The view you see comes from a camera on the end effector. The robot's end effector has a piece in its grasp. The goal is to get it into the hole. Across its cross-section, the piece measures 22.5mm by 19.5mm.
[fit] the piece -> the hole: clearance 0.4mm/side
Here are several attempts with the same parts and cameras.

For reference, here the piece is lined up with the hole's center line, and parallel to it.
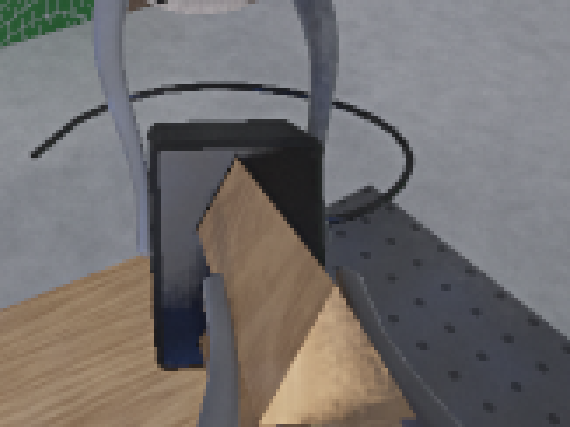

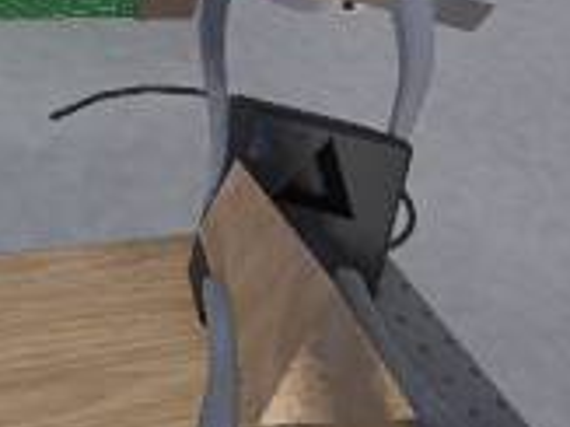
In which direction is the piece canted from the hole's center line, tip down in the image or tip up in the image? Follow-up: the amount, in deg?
1° up

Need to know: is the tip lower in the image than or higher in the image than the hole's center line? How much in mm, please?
4.7 mm lower

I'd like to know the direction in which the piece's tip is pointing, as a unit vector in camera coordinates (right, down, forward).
[-0.03, -0.04, 1.00]

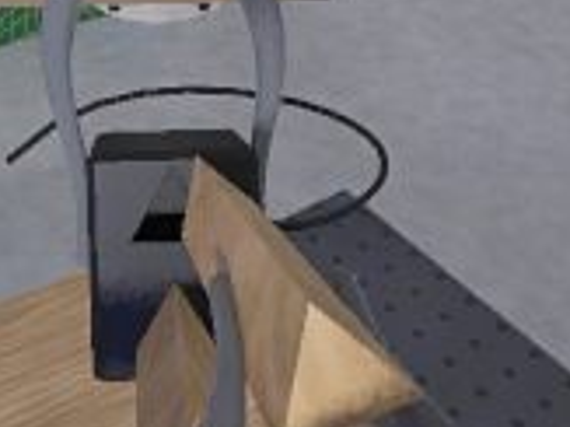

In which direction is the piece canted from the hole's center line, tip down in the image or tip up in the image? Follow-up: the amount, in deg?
2° up

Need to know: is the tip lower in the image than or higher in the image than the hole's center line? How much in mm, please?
5.0 mm higher

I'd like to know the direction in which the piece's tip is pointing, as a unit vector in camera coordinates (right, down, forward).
[-0.10, -0.07, 0.99]

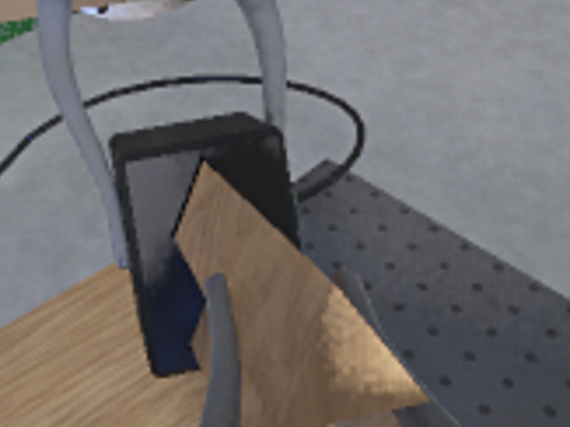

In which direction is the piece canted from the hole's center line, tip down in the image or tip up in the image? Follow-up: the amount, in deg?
0°

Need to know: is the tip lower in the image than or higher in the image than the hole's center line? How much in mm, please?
0.3 mm lower

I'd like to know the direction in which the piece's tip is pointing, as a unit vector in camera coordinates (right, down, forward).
[-0.12, -0.04, 0.99]

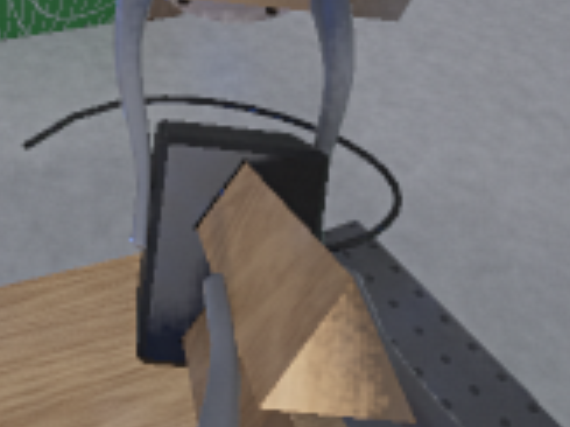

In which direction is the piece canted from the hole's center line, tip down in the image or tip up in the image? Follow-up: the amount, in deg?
0°

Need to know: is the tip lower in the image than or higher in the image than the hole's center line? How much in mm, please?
0.1 mm lower

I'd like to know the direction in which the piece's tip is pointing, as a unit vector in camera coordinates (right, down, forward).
[-0.04, -0.02, 1.00]

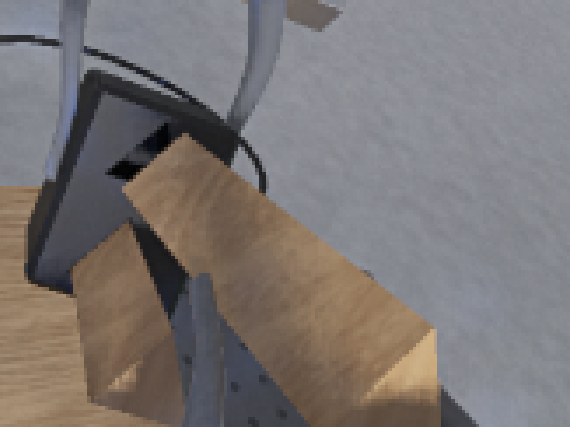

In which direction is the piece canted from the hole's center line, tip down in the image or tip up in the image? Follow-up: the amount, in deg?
4° up

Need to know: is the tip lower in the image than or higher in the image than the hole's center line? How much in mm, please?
2.3 mm higher

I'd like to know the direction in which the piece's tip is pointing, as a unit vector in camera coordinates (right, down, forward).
[-0.30, -0.17, 0.94]

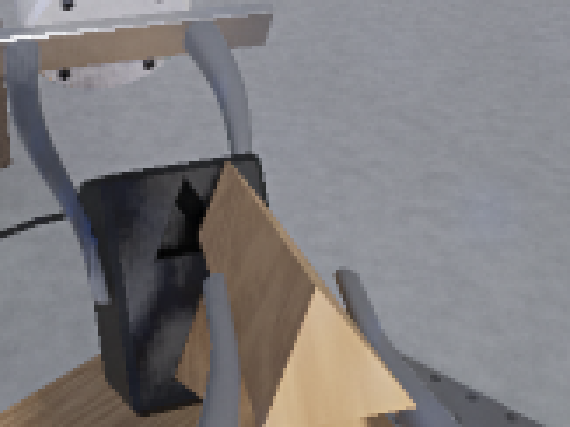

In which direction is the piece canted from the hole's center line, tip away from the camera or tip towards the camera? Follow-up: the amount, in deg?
12° away

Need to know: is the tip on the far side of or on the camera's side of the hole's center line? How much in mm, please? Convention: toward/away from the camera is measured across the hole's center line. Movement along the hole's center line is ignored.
10.2 mm to the far side

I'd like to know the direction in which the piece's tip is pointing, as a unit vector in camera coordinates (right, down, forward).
[-0.03, -0.04, 1.00]
